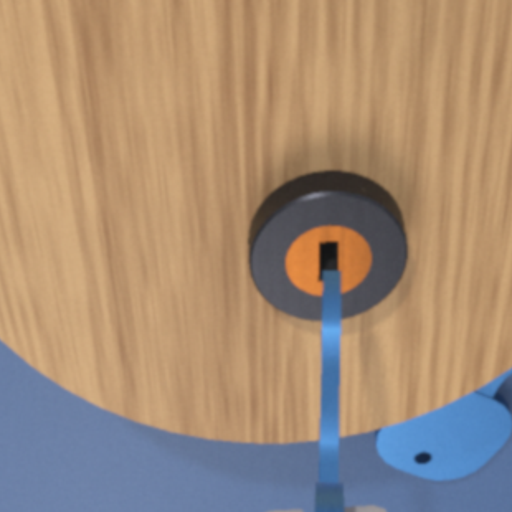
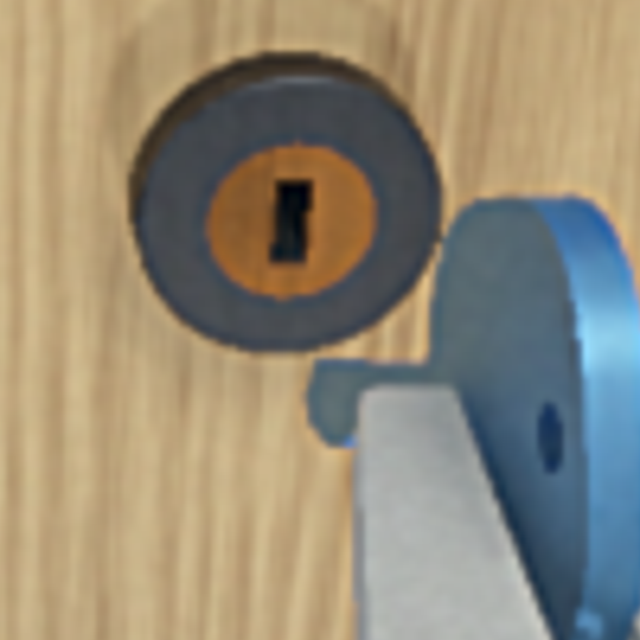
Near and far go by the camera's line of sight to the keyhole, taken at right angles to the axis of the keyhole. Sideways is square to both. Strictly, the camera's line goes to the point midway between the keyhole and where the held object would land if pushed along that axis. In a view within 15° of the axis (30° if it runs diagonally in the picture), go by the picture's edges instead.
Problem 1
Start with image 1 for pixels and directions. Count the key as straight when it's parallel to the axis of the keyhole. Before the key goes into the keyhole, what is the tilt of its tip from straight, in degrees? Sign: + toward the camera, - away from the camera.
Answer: +27°
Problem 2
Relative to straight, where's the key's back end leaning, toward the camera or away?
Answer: It's leaning away from the camera.
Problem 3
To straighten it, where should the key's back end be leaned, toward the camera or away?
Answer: It should be leaned toward the camera.
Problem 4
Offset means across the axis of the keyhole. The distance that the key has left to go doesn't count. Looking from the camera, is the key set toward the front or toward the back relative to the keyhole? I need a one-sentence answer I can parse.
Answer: It is set toward the front.
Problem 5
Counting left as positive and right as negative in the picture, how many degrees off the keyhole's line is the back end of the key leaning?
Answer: 6°
